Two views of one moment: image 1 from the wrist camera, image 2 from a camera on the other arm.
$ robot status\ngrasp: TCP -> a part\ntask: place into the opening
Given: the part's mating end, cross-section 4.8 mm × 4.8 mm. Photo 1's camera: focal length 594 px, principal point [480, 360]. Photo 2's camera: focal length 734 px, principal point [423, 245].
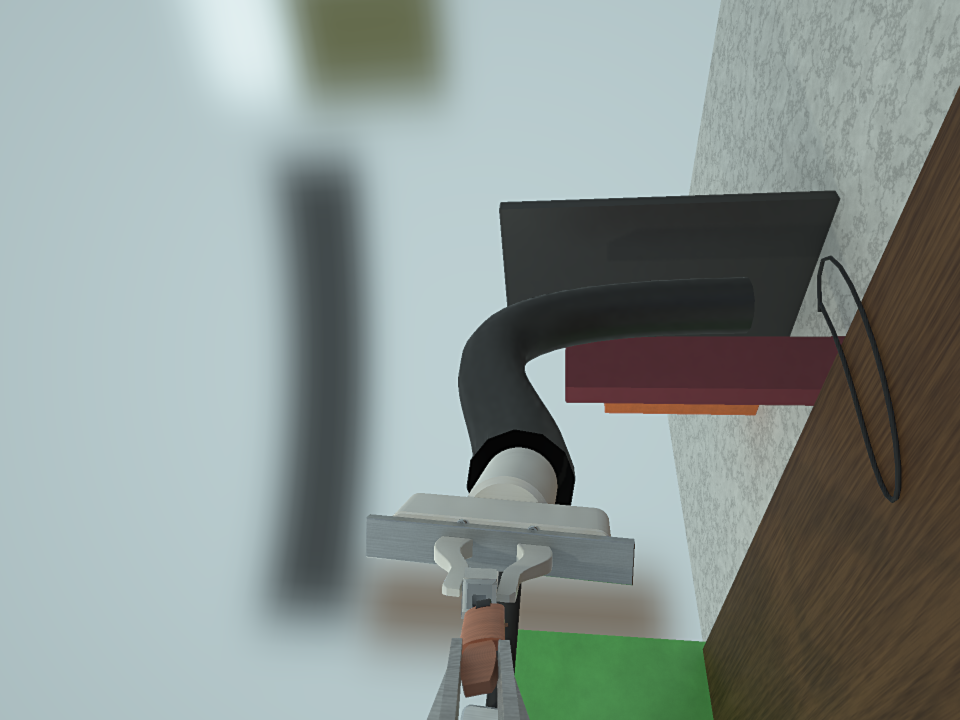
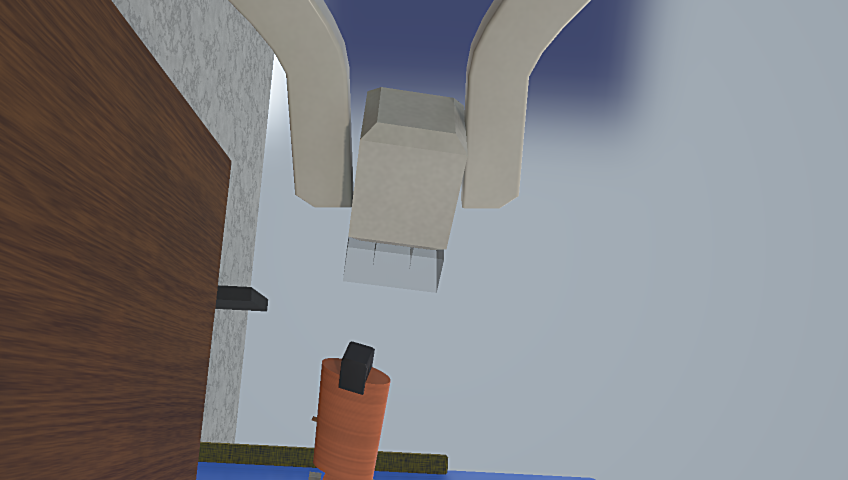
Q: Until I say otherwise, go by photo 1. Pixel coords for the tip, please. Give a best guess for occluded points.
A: [485, 606]

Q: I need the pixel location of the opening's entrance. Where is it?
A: [478, 602]

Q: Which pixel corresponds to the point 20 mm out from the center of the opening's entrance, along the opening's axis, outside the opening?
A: [477, 621]

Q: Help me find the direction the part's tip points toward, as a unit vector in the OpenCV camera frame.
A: [0.04, 0.11, 0.99]

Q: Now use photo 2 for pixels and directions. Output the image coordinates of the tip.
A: [358, 352]

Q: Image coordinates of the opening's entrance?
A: [392, 257]

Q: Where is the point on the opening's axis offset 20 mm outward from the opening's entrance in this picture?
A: [375, 353]

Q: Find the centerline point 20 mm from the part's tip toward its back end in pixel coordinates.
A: [349, 421]

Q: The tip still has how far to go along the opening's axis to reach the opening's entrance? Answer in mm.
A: 28 mm

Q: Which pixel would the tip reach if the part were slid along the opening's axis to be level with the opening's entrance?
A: [377, 224]

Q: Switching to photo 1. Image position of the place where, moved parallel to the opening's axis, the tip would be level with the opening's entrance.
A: [486, 581]

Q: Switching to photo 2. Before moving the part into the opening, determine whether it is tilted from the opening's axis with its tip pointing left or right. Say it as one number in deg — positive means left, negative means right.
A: 1

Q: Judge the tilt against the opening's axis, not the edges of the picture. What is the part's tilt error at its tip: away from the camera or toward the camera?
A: The tip is off by 2° toward the camera.

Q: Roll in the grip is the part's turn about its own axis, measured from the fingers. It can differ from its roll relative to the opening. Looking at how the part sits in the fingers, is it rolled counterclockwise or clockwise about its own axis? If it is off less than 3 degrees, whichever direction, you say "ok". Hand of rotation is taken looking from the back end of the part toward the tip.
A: counterclockwise

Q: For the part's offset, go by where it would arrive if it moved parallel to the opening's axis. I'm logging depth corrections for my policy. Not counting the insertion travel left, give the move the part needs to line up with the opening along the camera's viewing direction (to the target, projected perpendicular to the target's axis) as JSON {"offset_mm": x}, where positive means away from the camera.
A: {"offset_mm": -8}

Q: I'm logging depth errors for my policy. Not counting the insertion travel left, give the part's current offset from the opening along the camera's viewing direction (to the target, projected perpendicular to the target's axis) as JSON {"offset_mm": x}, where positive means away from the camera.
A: {"offset_mm": 8}

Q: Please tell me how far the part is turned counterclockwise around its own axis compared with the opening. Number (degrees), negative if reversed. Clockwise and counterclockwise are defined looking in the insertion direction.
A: 13

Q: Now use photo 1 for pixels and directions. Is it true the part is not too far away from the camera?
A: Yes

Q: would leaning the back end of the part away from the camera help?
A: yes
